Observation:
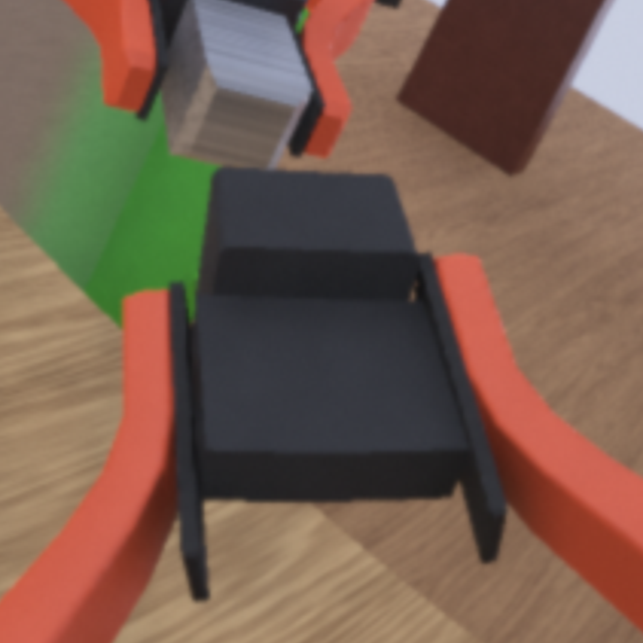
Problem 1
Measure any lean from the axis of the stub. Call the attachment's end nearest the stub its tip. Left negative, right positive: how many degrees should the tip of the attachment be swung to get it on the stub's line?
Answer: -3°
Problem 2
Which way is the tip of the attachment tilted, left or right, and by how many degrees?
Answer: Right, 3 degrees
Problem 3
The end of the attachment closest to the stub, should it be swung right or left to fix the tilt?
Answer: It should be swung left.
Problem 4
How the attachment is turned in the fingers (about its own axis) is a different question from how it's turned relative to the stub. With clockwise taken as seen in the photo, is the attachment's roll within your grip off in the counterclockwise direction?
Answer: No
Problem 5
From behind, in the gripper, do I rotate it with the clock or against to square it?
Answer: against
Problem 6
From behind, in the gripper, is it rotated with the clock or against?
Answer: with
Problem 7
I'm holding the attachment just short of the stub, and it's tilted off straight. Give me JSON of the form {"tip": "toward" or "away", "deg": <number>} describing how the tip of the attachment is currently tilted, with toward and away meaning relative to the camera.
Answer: {"tip": "away", "deg": 2}
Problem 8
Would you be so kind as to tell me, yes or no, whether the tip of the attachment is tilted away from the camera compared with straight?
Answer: Yes
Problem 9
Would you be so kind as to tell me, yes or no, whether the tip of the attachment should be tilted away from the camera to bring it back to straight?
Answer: No
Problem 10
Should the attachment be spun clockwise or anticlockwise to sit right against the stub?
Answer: clockwise
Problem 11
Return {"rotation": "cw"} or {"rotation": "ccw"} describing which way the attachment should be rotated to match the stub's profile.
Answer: {"rotation": "cw"}
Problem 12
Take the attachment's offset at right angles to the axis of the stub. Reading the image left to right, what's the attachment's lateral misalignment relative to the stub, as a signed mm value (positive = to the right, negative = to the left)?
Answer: +2.5 mm
